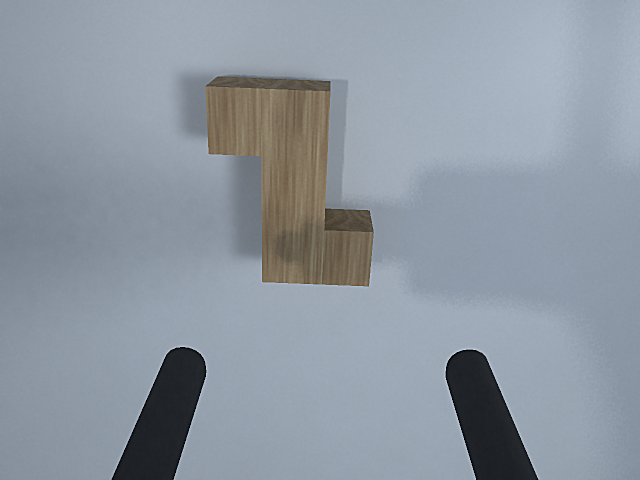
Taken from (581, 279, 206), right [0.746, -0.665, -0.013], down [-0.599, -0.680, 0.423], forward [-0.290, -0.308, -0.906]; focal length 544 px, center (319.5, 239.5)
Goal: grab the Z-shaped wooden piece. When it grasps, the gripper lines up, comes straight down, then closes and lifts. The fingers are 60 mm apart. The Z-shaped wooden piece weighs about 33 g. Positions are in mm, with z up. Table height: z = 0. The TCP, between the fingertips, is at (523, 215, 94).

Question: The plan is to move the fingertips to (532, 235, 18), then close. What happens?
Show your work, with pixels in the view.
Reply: Open fingertips: (223, 185) and (388, 186)
Their height above the table: 18 mm
Way in: clear.
The fingers overlap it by 4 mm from their tips.
Width at the pads: 22 mm
Once gripped, the pads press on it head-on.
Weight: about 33 g
Center of mass: (295, 184), 2 mm horizontally from the middle of where it's gripped
The pads can hold that.
Answer: It's held firmly, and lifts cleanly.

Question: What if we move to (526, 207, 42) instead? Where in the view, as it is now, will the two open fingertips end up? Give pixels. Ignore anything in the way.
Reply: (259, 279) and (435, 280)

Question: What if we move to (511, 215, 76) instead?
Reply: (191, 345) and (397, 347)

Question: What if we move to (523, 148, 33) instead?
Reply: (363, 369) and (515, 370)

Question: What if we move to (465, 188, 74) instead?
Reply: (157, 467) and (337, 469)

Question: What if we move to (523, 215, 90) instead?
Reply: (210, 353) and (441, 355)

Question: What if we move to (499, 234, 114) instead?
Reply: (52, 426) and (322, 428)

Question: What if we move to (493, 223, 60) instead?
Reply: (145, 332) and (331, 334)
